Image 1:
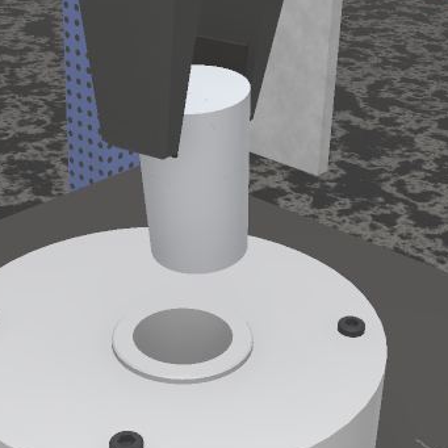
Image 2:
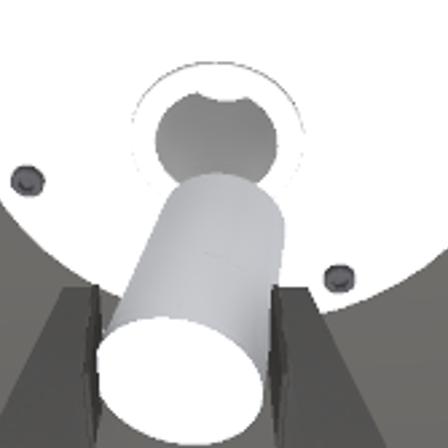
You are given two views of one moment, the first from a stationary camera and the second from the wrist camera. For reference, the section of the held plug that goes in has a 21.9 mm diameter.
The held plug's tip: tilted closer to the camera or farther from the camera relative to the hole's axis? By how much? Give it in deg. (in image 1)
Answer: 6° farther
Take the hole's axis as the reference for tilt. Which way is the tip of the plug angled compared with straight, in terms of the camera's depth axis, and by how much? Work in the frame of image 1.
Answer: Away from the camera, 6°
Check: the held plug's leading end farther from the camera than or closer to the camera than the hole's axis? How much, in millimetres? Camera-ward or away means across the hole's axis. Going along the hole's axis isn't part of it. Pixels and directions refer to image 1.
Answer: 1 mm farther
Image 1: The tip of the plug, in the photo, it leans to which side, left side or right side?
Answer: right
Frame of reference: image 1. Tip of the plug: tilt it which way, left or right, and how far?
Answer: 4° to the left
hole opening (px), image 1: (183, 335)
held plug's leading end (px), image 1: (199, 245)
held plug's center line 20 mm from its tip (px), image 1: (195, 164)
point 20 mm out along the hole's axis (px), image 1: (184, 256)
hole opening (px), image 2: (216, 144)
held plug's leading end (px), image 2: (222, 227)
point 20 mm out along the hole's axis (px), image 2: (209, 208)
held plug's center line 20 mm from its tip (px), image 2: (200, 304)
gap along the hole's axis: 22 mm
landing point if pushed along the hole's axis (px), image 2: (228, 155)
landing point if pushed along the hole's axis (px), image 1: (197, 333)
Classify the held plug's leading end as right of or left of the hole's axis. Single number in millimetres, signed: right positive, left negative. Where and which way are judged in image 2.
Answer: +2
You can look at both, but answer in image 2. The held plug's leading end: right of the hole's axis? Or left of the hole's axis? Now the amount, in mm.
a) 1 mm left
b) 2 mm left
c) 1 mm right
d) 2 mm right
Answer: d
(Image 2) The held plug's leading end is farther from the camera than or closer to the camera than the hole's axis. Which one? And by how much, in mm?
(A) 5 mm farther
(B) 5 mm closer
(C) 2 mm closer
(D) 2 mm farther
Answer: D
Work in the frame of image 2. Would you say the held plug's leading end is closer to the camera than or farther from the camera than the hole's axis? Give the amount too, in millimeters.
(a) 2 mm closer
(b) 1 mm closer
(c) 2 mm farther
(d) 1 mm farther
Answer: c
